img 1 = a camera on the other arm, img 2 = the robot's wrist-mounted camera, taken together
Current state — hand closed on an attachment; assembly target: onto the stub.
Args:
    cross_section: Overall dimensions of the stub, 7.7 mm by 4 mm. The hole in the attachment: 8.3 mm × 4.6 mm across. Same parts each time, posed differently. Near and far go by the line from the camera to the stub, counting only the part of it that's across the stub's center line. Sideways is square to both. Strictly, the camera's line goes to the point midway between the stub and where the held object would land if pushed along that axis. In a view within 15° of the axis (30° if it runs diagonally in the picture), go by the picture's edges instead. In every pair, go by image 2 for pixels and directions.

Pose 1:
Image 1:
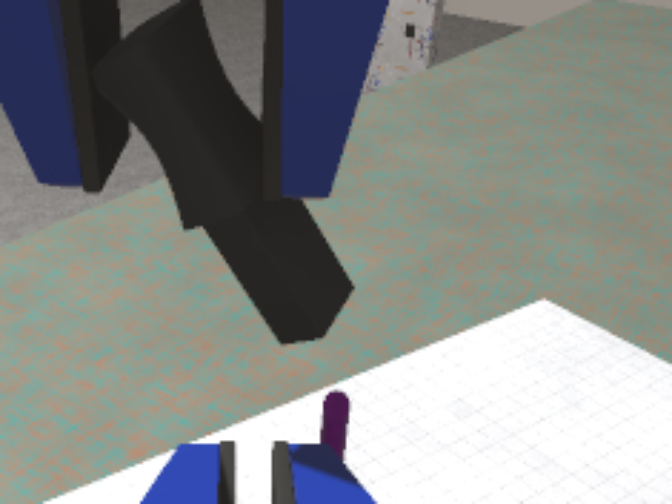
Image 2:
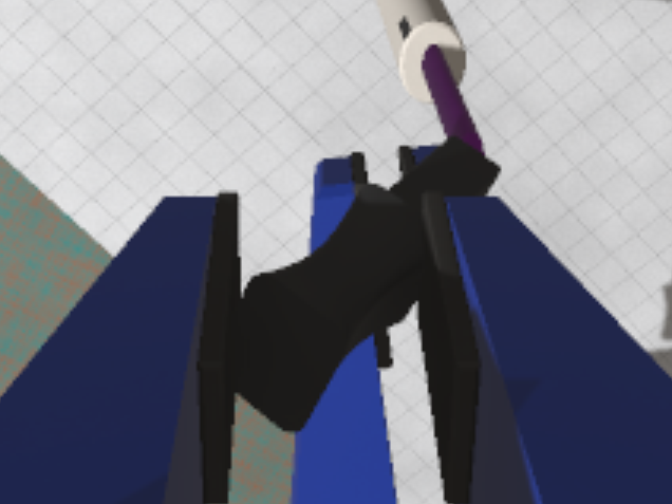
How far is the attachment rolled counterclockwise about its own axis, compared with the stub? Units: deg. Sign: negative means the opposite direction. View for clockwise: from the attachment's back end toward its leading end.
-24
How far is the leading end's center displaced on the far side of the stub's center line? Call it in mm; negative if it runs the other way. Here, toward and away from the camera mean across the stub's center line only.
-3.6
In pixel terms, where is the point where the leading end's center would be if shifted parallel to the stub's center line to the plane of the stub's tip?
(445, 141)
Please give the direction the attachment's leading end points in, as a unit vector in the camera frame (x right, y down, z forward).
[0.52, -0.30, 0.80]

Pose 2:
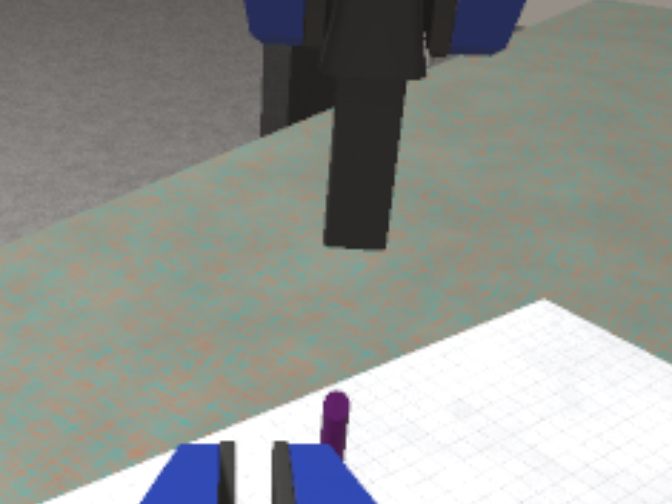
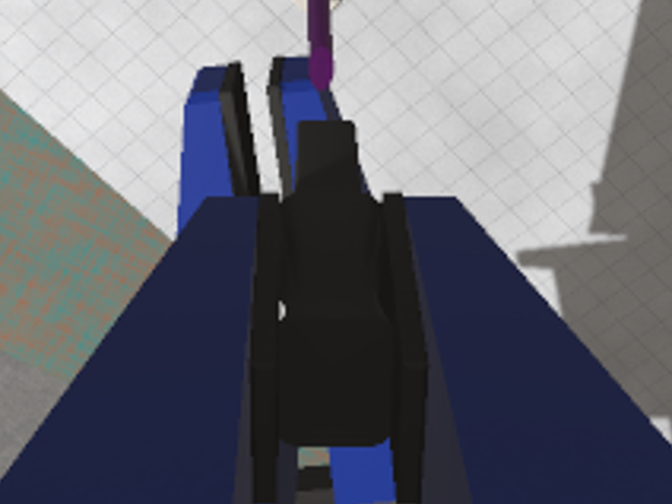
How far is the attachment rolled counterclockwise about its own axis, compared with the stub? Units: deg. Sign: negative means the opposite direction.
0
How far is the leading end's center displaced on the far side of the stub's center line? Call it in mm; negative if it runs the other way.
0.0
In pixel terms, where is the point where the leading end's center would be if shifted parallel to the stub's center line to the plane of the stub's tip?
(321, 68)
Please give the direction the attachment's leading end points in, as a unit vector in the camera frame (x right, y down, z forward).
[0.00, -0.42, 0.91]

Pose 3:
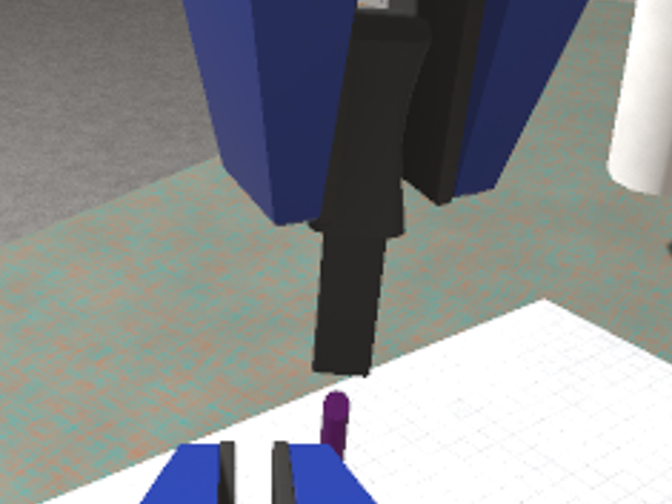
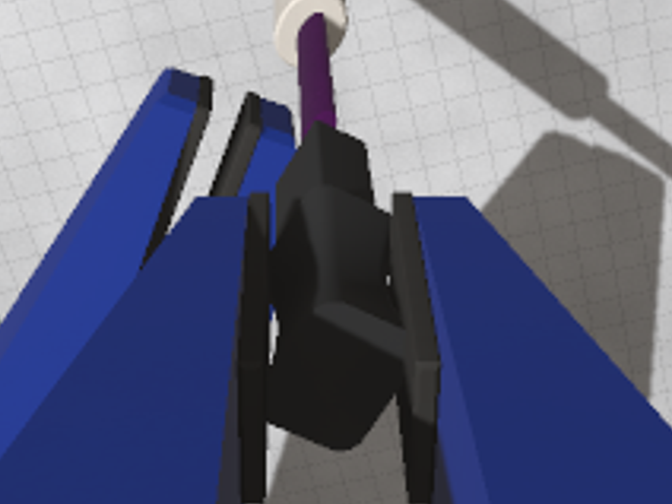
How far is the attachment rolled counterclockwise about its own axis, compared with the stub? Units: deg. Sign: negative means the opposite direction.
0
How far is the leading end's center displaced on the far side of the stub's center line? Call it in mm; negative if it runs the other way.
+0.2
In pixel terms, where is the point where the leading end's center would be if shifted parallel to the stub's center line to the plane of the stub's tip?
(318, 133)
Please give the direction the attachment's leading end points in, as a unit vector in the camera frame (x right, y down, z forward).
[-0.02, -0.39, 0.92]

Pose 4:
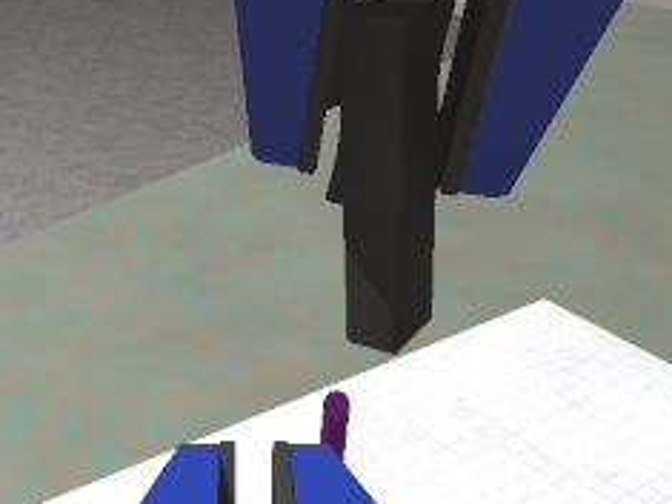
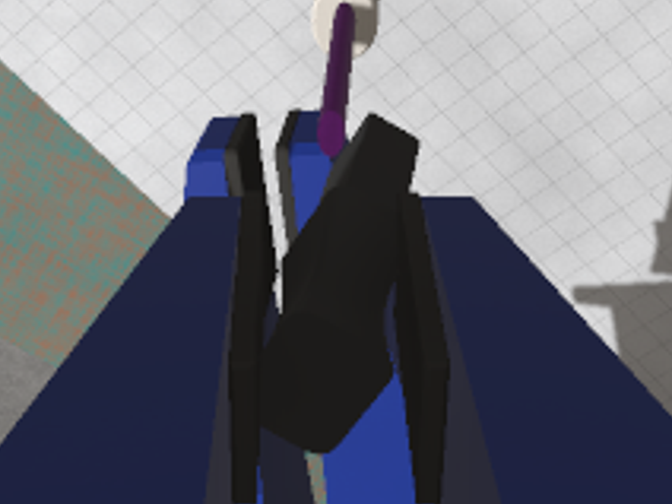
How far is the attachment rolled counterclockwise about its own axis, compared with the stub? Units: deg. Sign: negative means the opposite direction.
-28
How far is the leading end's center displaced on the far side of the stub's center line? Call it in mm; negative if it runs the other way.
-3.9
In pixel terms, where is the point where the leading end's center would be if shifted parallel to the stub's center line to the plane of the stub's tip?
(376, 114)
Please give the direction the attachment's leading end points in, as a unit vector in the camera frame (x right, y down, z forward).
[0.20, -0.43, 0.88]

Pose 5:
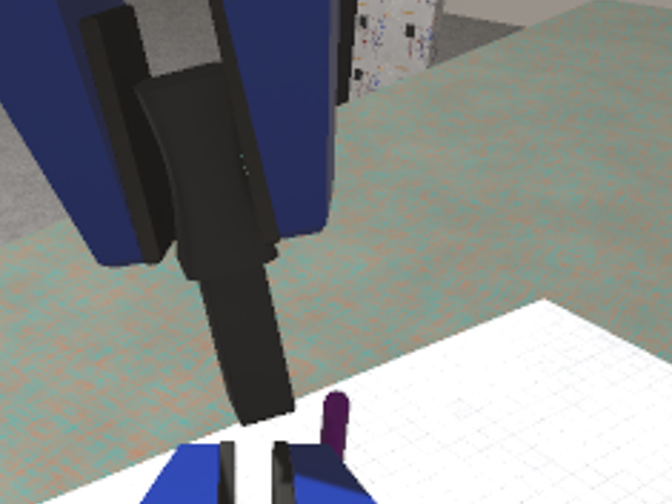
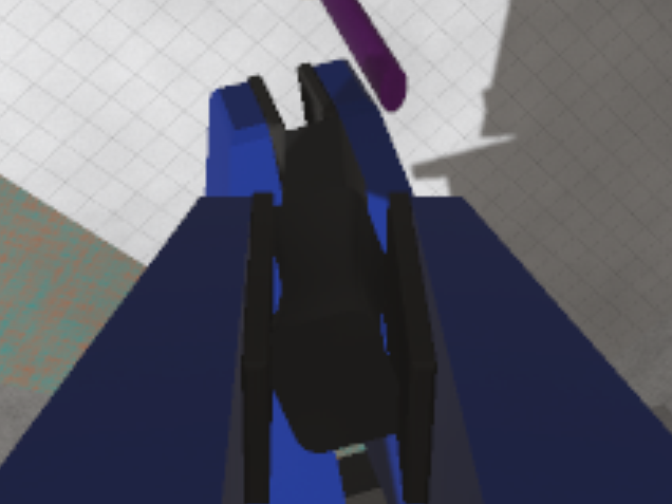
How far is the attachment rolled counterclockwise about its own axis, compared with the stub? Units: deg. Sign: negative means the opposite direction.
+20
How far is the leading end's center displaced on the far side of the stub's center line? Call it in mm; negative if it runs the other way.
+1.5
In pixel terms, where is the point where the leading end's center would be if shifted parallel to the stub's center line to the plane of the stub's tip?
(317, 141)
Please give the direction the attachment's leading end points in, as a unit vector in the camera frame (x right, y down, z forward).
[0.00, -0.42, 0.91]

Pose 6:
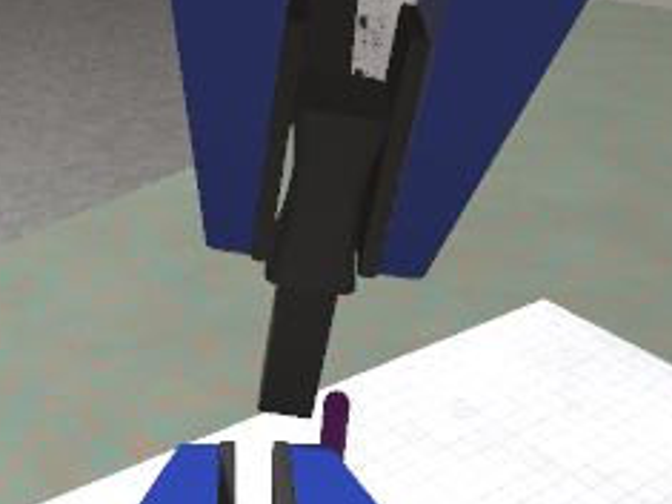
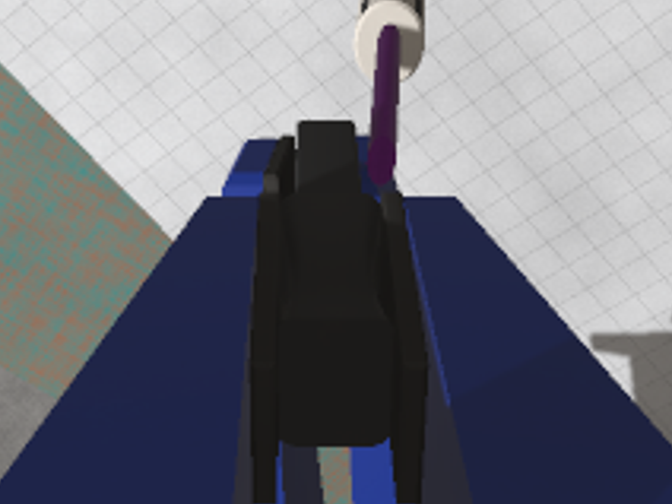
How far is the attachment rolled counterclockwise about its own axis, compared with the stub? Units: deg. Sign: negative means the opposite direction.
+2
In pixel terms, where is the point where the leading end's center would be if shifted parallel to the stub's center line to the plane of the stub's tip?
(325, 154)
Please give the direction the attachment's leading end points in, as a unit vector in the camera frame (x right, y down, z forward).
[0.00, -0.42, 0.91]
